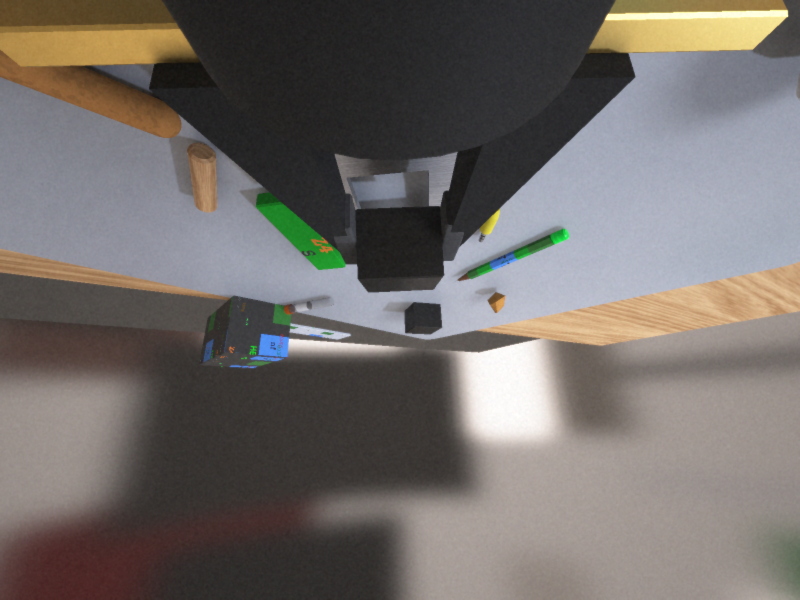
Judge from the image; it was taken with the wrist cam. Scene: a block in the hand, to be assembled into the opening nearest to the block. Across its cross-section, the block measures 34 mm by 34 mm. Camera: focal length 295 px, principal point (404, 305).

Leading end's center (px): (398, 222)
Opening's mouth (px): (392, 201)
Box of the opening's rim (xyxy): [346, 170, 429, 225]
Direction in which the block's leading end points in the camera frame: [-0.05, -0.99, 0.10]
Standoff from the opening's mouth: 19.0 mm
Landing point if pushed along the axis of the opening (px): (397, 188)
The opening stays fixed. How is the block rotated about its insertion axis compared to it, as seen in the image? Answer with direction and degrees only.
clockwise 5 degrees
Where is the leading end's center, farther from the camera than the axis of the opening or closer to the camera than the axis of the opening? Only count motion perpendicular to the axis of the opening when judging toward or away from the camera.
Closer
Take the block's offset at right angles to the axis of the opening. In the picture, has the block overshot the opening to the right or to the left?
It has overshot to the right.
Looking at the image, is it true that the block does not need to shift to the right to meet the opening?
Yes
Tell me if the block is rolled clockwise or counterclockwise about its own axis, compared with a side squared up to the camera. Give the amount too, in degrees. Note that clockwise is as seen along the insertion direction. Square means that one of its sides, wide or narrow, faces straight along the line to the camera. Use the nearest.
Clockwise, 1°
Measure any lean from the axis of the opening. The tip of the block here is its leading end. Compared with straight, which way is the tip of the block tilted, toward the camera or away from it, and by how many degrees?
Toward the camera, 13°
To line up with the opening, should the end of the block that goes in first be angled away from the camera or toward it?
away
